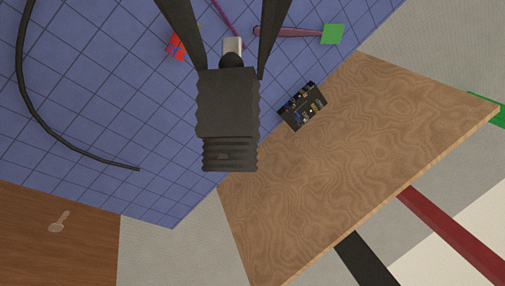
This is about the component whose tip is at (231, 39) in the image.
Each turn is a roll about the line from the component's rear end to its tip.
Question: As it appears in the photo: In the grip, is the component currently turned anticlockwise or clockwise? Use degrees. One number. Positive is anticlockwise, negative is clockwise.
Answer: 11
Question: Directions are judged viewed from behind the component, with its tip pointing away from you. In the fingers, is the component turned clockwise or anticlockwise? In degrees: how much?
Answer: anticlockwise, 11°
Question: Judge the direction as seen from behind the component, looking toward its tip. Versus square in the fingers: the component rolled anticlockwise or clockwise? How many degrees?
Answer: anticlockwise, 11°
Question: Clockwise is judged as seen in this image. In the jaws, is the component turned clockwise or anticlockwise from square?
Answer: anticlockwise
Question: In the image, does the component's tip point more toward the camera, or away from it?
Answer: away
